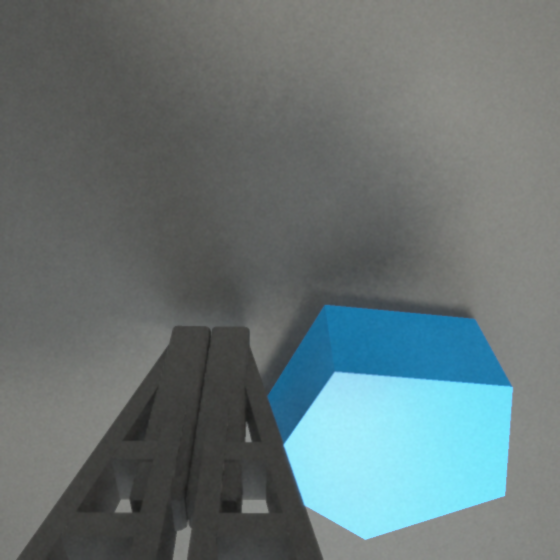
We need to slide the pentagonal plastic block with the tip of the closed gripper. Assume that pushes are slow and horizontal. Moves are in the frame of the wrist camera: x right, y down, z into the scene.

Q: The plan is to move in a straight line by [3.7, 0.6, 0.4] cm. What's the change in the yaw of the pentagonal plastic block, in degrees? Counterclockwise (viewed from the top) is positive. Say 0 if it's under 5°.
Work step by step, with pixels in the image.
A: The push goes from [212, 340] to [402, 366].
In the image, it goes mostly right.
The center of mass is at [385, 422]. Projected to the push's height, it's at [381, 407].
The push's line passes above the center of mass.
Pushing right, above the center of mass, turns it clockwise.
Answer: -41

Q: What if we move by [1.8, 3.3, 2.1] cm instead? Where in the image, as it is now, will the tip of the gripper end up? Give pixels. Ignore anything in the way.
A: [299, 472]
